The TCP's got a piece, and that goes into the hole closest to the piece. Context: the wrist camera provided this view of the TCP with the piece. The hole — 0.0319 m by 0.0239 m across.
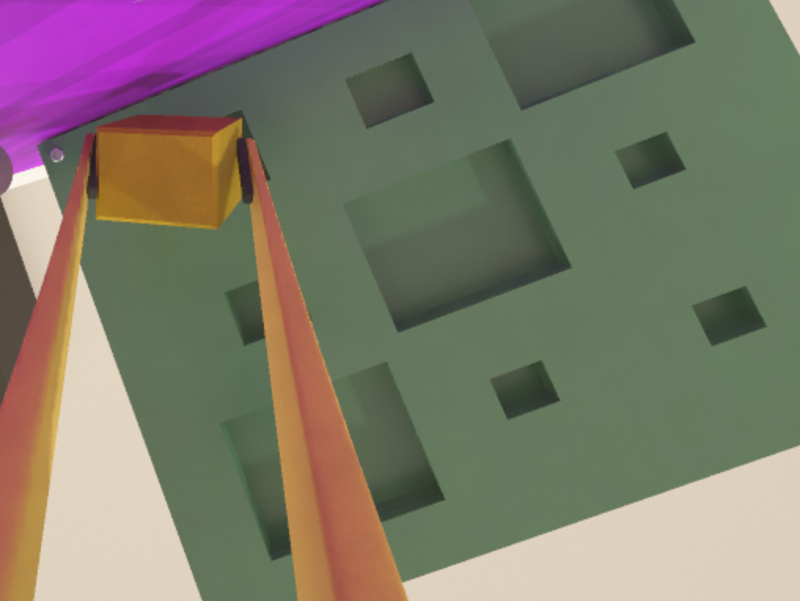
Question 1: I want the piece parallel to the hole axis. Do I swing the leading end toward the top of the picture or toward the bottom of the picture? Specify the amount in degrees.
6 degrees down
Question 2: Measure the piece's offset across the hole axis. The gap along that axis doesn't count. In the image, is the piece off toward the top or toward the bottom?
Top
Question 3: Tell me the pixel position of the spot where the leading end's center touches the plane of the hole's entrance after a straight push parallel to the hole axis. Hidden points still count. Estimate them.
(193, 153)
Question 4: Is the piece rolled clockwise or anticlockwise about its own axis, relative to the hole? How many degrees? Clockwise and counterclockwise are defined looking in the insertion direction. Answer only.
23 degrees clockwise
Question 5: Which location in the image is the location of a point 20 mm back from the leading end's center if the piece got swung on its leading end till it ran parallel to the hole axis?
(183, 158)
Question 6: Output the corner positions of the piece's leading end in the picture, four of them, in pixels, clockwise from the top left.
(144, 118), (238, 121), (237, 193), (143, 187)
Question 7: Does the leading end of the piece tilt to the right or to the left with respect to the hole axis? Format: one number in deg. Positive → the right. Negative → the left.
+10
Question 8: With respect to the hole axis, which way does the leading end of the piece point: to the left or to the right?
right
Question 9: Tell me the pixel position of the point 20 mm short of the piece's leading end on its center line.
(171, 166)
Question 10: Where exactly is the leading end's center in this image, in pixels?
(189, 155)
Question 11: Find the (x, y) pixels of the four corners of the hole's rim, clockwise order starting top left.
(149, 146), (241, 108), (270, 179), (177, 216)
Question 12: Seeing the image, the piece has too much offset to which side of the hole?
The left
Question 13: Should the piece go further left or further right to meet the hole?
right
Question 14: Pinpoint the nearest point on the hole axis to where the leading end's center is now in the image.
(207, 165)
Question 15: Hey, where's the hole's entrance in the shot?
(209, 162)
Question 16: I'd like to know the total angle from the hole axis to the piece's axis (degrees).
11
